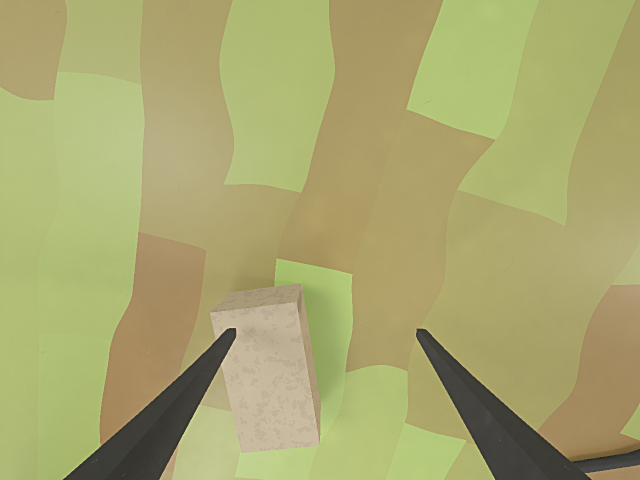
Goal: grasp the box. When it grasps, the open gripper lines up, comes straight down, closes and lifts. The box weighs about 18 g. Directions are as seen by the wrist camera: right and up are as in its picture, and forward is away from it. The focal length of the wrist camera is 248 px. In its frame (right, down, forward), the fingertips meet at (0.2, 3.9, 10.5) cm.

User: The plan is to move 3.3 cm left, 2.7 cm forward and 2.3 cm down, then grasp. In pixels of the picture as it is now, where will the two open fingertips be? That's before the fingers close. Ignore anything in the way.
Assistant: (190, 356) and (333, 357)

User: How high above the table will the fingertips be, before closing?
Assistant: 0.8 cm

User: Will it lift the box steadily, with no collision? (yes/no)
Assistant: yes
